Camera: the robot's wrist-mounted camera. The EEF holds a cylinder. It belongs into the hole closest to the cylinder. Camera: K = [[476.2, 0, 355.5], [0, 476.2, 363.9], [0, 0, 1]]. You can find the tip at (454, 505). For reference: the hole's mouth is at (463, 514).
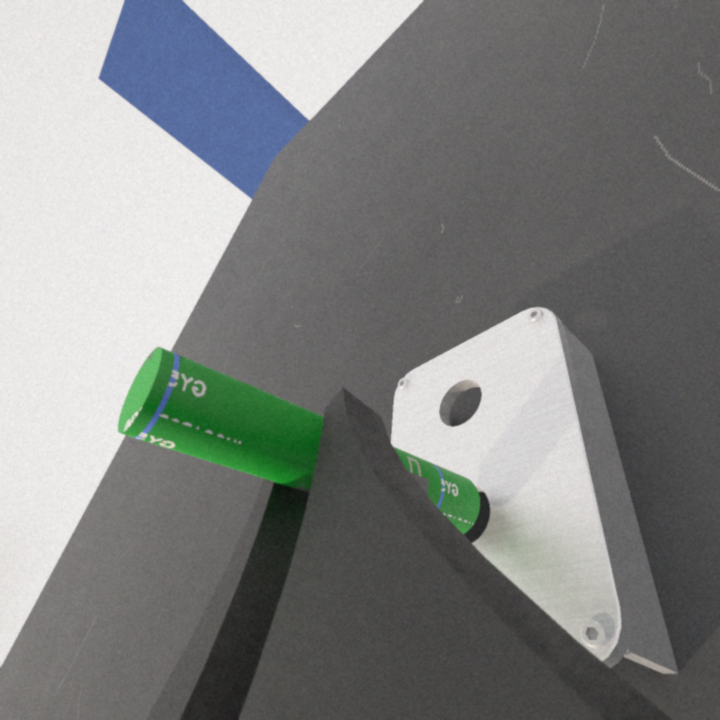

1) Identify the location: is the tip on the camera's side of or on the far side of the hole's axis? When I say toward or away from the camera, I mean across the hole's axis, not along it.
camera's side

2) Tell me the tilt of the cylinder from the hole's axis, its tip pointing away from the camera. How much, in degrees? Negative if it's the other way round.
3

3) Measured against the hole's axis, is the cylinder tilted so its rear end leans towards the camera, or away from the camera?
towards

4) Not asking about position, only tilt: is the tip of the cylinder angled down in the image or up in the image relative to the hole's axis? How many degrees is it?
up, 6 degrees

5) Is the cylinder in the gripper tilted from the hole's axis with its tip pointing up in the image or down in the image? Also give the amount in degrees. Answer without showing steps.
up, 6 degrees
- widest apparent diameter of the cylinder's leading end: 61 px
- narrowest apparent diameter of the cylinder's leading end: 47 px
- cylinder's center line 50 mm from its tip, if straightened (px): (305, 422)
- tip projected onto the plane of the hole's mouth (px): (471, 514)
